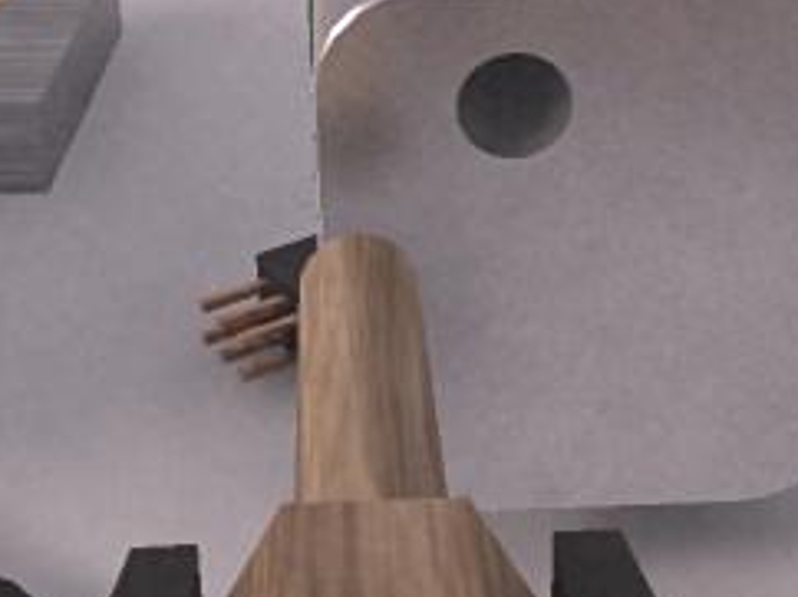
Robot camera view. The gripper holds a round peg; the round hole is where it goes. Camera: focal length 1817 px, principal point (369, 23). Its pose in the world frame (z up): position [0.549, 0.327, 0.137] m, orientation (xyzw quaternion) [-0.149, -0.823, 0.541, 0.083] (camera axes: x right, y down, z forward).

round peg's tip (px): (359, 289)
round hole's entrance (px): (514, 106)
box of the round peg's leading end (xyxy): [299, 233, 418, 344]
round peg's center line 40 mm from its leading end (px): (371, 516)
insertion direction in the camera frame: [-0.03, -0.40, 0.92]
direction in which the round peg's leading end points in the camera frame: [-0.03, -0.25, 0.97]
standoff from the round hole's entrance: 14 mm
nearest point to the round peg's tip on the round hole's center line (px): (530, 176)
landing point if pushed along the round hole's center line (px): (355, 212)

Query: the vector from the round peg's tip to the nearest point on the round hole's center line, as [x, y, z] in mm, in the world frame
[-14.6, 4.7, 10.9]

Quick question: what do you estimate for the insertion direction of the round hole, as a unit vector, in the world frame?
[-0.31, -0.95, 0.00]

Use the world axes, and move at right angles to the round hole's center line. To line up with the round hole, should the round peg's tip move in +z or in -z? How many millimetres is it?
+z, 11 mm

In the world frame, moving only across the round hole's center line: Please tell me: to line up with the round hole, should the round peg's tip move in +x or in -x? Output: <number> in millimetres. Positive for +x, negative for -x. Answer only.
-15

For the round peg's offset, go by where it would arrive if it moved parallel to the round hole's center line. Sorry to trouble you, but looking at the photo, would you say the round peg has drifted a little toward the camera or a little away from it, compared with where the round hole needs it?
away

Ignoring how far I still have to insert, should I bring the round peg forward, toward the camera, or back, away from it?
I should bring it forward.

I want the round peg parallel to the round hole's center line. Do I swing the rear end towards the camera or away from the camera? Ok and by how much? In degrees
away, 9 deg

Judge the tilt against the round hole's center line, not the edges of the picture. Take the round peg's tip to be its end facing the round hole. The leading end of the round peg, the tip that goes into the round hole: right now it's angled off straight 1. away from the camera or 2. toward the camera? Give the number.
1

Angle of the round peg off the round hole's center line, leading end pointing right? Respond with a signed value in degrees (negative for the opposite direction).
-1

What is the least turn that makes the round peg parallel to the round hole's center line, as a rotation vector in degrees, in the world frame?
[-9, 3, 0]
